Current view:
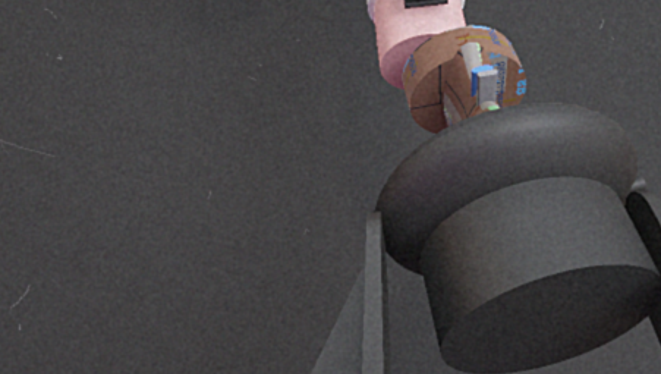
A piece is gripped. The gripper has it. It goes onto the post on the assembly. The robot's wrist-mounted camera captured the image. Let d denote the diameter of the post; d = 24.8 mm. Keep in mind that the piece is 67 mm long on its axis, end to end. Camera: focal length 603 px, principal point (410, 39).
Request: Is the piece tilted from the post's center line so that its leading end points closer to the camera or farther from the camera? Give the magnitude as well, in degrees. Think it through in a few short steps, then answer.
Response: If it were straight, the piece would be seen about 54° from end-on
It's seen about 48° from end-on
Its tail end leans 54 - 48 = 6° closer to the camera, so its leading end points farther from the camera
Final answer: Farther, 6°
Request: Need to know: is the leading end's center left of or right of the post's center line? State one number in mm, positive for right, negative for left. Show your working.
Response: Leading end at (458, 69), post at (426, 64)
Gap along the axis ≈ 3.0 mm
Pushed straight on, it lands at (456, 60)
Its miss has a component of 30.4 px right
Scale that way ≈ 3.74 px/mm
Offset = 30.4 / 3.74 = 8.1 mm
Final answer: 8.1
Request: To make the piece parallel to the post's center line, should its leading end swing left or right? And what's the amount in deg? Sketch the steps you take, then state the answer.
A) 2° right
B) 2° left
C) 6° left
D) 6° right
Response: Leading end at (458, 69)
50 mm back along its center line: (521, 239)
If it were straight, that would be at (498, 256)
The difference has a component of 25.1 px right
At about 4.83 px/mm, that's 25.1 / 4.83 = 5.2 mm
Its tail end leans asin(5.2 / 50) = 6° that way, so its leading end points left
Final answer: D
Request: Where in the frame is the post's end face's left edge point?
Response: (381, 72)
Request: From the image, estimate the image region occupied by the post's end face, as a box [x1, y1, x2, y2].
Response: [380, 33, 472, 91]
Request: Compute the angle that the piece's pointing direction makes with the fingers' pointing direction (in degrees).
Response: 13°
